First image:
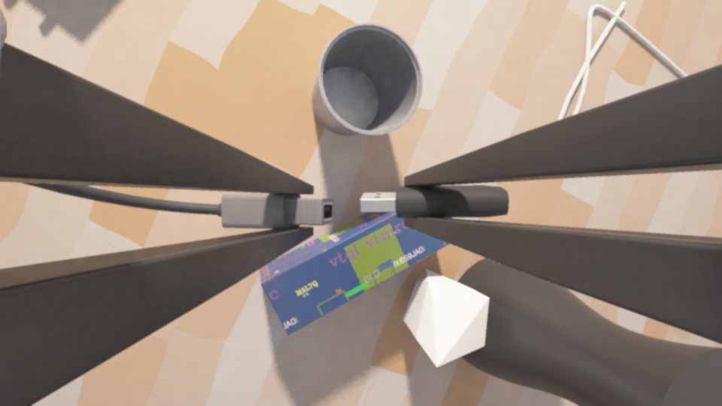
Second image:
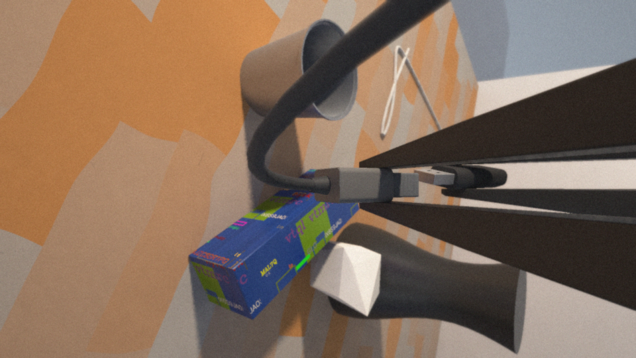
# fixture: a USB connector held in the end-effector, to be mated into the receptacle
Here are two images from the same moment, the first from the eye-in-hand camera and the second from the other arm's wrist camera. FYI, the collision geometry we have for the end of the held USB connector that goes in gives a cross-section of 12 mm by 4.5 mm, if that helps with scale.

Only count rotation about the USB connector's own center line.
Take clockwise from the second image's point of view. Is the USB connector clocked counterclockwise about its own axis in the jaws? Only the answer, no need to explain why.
no
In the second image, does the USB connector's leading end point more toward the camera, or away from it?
toward
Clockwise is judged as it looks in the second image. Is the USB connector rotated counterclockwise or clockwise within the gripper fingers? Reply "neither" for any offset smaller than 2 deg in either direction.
clockwise
